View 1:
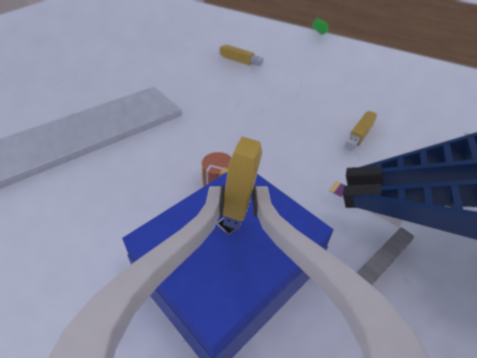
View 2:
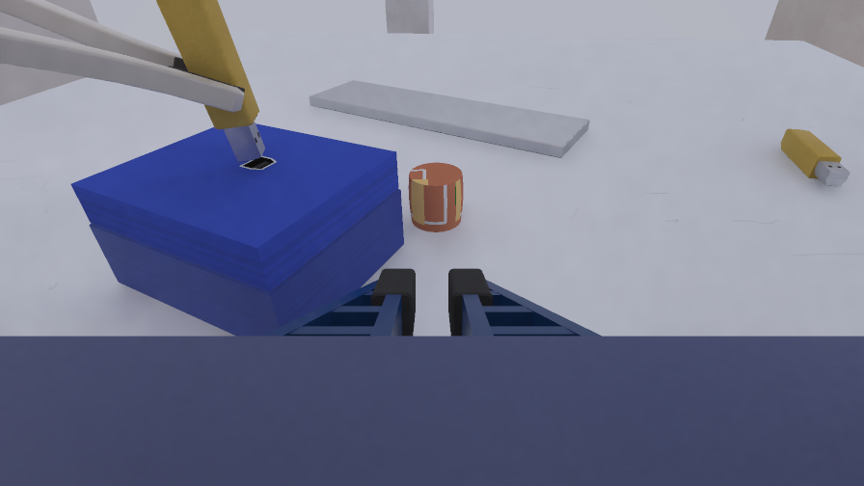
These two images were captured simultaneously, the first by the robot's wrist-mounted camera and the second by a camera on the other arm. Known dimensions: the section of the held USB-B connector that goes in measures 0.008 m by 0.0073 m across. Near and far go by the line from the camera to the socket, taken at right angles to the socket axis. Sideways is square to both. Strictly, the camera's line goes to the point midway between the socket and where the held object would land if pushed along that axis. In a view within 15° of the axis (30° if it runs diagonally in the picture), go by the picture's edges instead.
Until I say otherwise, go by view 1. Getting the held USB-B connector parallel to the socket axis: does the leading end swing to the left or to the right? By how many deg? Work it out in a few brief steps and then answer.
Leading end at (233, 221)
50 mm back along its center line: (246, 152)
If it were straight, that would be at (236, 139)
The difference has a component of 10.5 px to the right
At about 2.73 px/mm, that's 10.5 / 2.73 = 3.8 mm
Its top leans asin(3.8 / 50) = 4° that way, so its leading end points to the left
Answer: 4° right

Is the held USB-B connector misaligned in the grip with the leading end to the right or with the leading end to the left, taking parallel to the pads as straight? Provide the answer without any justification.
Left

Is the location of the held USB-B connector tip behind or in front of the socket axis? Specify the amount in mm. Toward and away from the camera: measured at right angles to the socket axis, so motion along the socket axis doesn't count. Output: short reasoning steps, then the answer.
View 1: leading end at (233, 221), socket at (228, 224)
View 2: leading end at (252, 154), socket at (259, 163)
Let g be the gap along the axis, d the offset away from view 1's camera, and s the offset to the right in view 1
s ≈ 2.2 mm
In view 1 it looks 1.4 mm out along the axis: 0.6 g + 0.8 d - 0.01 s = 1.4
In view 2 it looks 3.0 mm out along the axis: 0.92 g - 0.03 d - 0.38 s = 3.0
Solving: g = 4.1 mm, d = -1.3 mm
Answer: 1.3 mm in front

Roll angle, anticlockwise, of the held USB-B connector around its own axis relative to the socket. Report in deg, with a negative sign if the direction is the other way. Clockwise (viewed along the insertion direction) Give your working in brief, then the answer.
Across its leading end, its midline runs from (225, 218) to (241, 223)
Matched to the socket, that would run from (227, 215) to (239, 227)
So it's rolled about 30° anticlockwise
Answer: 30

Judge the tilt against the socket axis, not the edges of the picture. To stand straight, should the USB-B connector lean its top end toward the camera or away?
away

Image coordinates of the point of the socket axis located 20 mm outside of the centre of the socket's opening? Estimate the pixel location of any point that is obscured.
(229, 197)

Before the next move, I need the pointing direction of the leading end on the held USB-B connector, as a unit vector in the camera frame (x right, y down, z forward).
[-0.11, 0.60, 0.79]

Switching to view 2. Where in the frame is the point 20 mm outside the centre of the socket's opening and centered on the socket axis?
(245, 103)

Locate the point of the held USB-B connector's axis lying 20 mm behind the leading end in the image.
(227, 95)

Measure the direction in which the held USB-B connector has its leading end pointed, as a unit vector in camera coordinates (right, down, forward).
[0.12, 0.75, 0.65]

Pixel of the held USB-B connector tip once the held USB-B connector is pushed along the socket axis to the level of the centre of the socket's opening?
(255, 166)

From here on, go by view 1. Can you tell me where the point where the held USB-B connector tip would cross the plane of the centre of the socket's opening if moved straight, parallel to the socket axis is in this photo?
(233, 226)

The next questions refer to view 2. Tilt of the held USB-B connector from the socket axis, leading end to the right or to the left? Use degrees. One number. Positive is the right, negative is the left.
8

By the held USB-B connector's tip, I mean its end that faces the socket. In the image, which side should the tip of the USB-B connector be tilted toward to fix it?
Left
